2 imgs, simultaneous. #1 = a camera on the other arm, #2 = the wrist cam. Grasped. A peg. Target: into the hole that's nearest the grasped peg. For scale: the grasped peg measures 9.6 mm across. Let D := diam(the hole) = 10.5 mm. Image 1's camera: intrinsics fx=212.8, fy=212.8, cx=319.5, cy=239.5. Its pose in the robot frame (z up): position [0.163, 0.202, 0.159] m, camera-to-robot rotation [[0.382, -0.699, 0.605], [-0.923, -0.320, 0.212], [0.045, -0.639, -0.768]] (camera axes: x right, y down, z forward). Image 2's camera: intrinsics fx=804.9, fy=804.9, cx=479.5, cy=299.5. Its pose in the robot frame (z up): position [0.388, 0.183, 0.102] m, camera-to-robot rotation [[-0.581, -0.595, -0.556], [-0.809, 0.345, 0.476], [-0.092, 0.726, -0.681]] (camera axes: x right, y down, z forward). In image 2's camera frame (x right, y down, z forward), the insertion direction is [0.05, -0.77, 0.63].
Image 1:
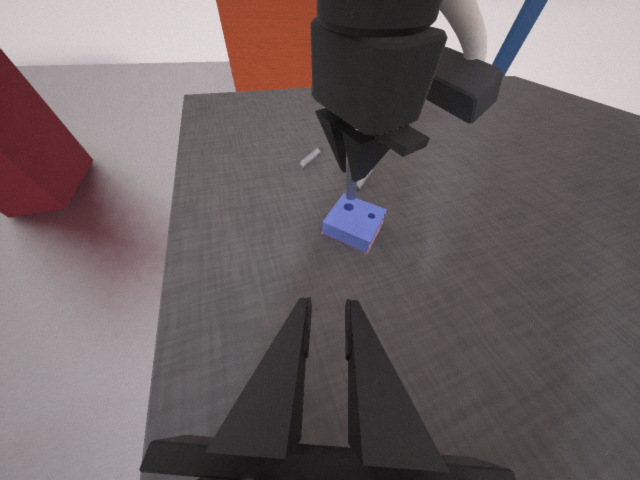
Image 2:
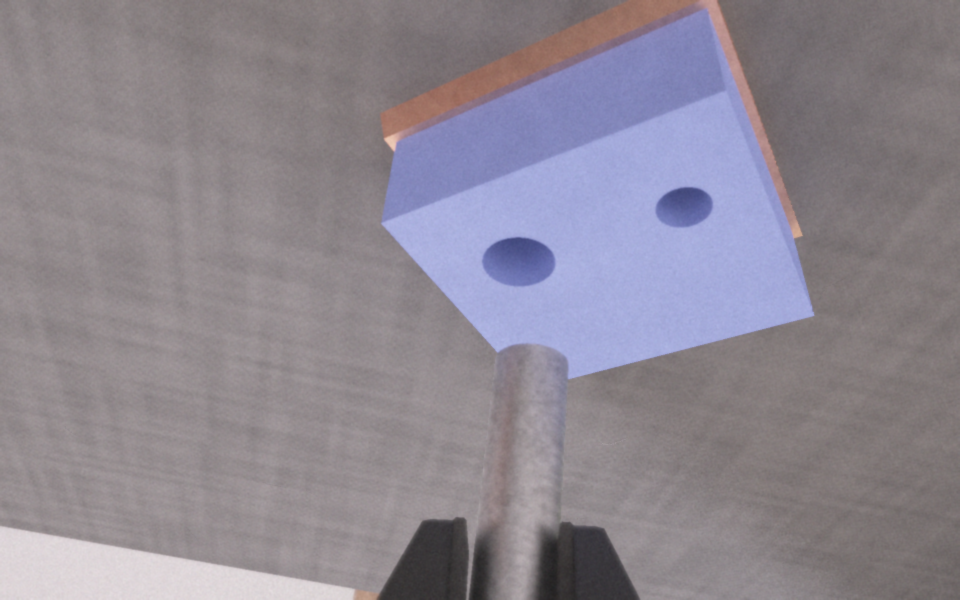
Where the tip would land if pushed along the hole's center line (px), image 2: [533, 270]
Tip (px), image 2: [531, 362]
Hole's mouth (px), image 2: [518, 262]
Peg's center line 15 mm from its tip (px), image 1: [351, 183]
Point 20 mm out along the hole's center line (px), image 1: [351, 191]
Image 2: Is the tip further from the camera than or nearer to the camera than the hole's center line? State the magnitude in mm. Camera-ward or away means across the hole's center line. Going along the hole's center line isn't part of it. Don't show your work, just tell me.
Further, 1.5 mm
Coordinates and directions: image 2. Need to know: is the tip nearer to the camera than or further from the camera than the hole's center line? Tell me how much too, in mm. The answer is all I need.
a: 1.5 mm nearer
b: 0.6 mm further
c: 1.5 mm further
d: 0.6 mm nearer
c
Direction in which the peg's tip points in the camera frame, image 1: [0.09, 0.58, 0.81]
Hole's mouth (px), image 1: [348, 207]
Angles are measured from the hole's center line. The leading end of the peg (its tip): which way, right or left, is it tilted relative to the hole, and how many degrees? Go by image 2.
Right, 3°
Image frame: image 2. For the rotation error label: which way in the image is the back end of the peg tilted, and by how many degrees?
Left, 3°
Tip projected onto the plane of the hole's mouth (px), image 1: [348, 208]
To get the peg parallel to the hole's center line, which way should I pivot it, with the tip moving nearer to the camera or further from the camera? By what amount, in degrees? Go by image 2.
Further, 5°
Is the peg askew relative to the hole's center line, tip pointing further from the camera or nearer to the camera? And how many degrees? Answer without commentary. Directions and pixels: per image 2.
Nearer, 5°
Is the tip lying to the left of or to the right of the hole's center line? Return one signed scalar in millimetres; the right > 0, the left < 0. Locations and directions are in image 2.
+2.1
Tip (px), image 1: [350, 196]
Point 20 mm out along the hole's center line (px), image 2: [515, 380]
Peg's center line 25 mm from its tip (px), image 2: [516, 553]
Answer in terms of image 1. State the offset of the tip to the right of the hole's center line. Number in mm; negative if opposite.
+0.4
